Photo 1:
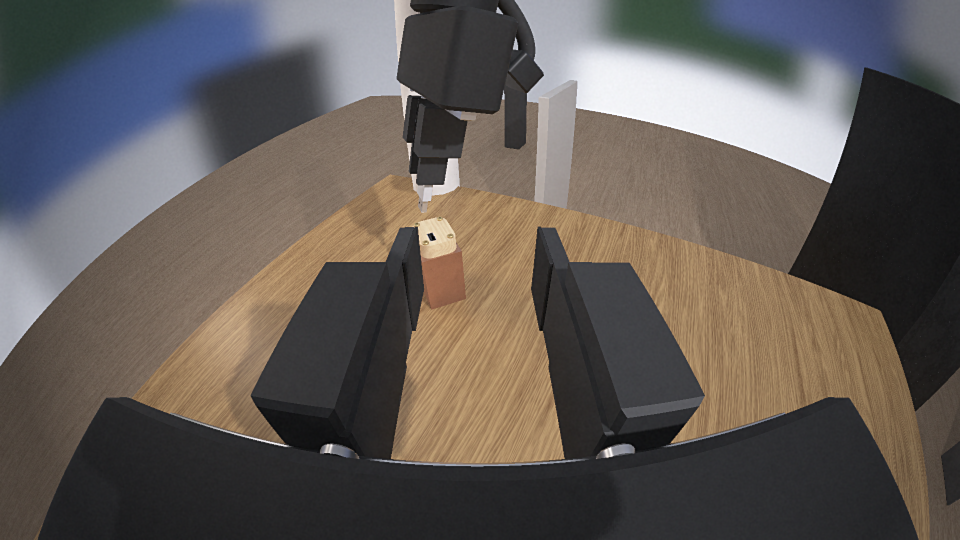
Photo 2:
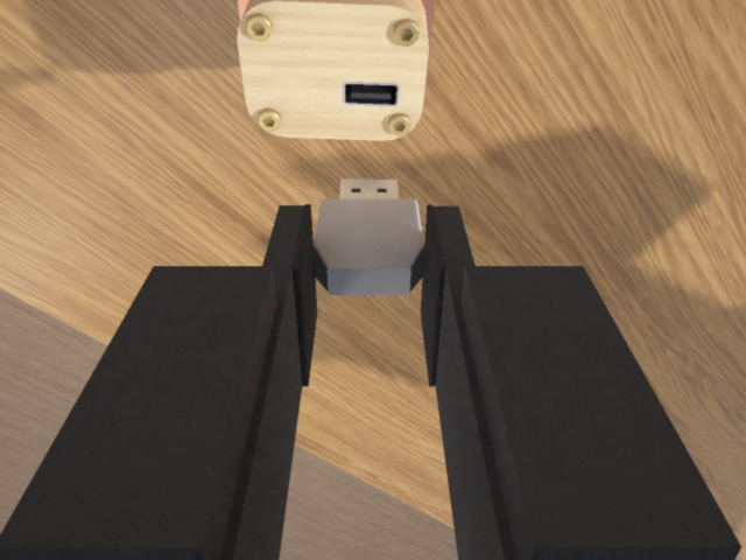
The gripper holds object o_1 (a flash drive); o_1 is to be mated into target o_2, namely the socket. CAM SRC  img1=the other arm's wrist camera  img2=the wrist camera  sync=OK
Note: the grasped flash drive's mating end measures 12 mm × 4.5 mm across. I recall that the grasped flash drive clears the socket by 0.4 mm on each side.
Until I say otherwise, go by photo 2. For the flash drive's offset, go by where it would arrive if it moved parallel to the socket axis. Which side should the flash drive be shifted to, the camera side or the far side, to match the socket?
The camera side, 4.7 mm.

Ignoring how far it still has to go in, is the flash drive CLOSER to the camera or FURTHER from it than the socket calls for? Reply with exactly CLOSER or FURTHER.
FURTHER

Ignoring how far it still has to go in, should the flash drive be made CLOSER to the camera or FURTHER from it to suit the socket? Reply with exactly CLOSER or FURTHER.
CLOSER

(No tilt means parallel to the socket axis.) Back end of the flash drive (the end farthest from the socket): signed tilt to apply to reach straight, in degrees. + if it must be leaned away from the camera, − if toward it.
14°

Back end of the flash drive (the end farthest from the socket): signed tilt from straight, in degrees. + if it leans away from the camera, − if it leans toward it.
-14°

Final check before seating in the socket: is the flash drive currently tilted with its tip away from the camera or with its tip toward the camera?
It is tilted with its tip 14° away from the camera.
